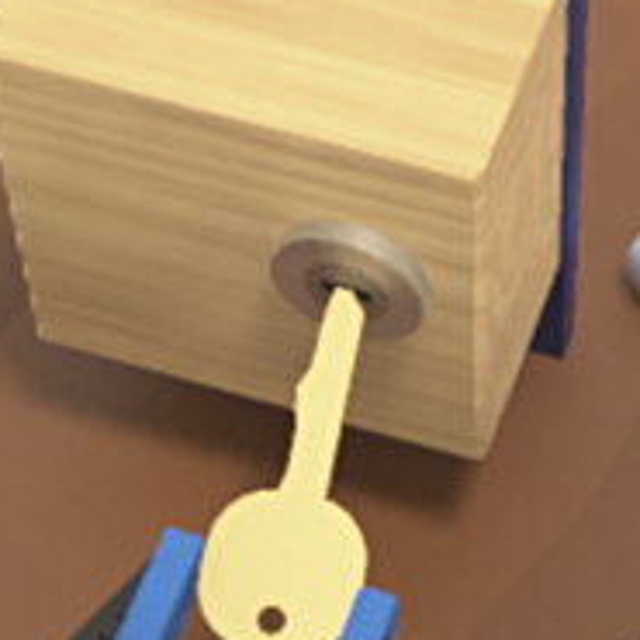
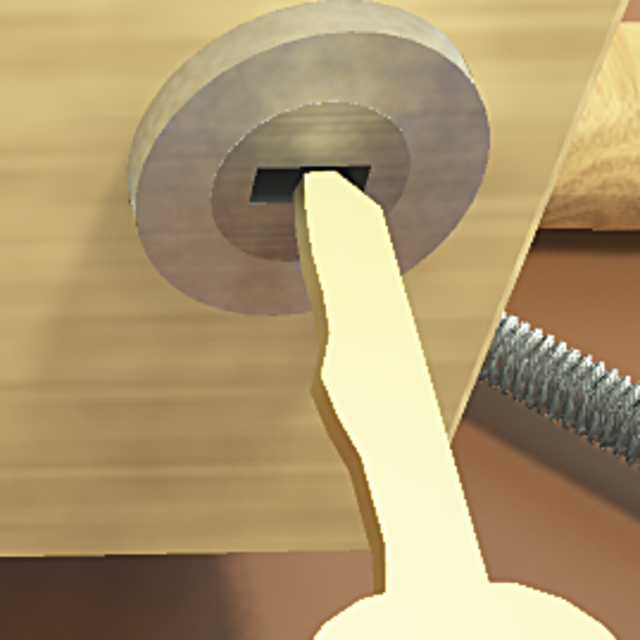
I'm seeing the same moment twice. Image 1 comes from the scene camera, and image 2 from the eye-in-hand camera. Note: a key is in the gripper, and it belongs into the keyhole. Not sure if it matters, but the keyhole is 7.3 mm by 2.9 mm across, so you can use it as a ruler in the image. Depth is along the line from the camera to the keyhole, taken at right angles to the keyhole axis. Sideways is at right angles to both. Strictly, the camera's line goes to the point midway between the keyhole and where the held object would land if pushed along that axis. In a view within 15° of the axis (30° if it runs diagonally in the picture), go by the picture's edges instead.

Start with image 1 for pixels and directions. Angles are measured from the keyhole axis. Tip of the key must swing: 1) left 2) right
2
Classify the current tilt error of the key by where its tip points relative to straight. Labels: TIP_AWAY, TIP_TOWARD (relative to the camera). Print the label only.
TIP_TOWARD
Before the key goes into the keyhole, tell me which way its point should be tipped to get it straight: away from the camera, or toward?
Away
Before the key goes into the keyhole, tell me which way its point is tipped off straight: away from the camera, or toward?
Toward
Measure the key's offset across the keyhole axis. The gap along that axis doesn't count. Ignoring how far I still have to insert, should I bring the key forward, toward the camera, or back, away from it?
I should bring it back.
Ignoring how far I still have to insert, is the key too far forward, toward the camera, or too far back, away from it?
It's too far forward.
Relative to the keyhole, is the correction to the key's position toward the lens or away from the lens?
Away from the lens
